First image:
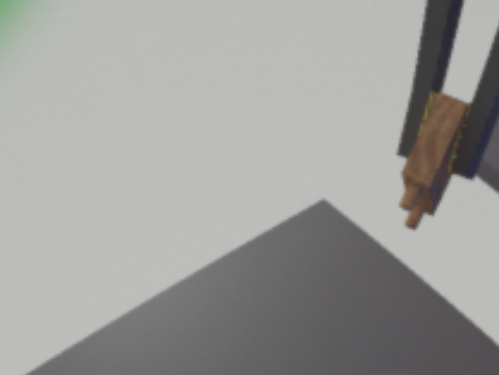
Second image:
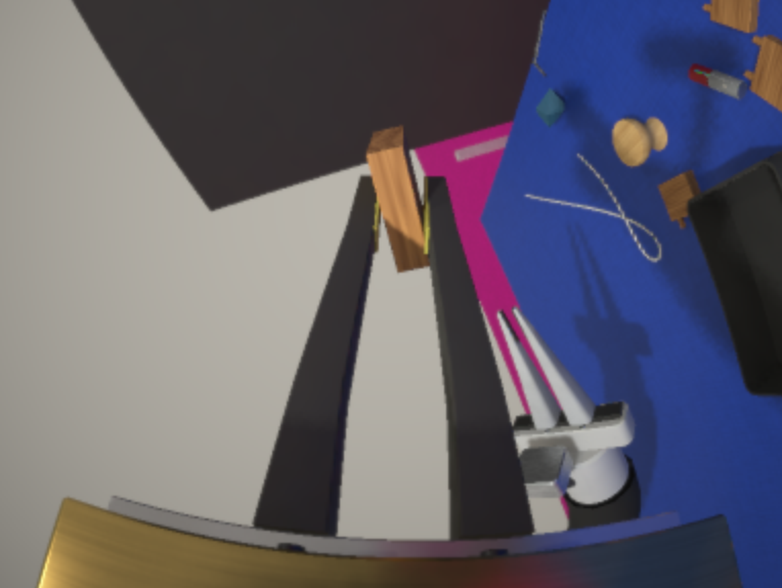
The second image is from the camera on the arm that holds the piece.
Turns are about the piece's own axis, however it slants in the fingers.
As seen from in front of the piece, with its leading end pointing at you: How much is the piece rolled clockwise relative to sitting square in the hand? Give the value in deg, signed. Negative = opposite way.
14
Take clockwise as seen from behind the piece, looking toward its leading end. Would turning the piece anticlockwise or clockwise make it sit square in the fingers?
Clockwise
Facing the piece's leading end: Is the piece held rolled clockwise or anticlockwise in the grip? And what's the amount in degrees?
14° clockwise
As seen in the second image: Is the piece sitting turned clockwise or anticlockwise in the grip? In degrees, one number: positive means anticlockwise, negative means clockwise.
14
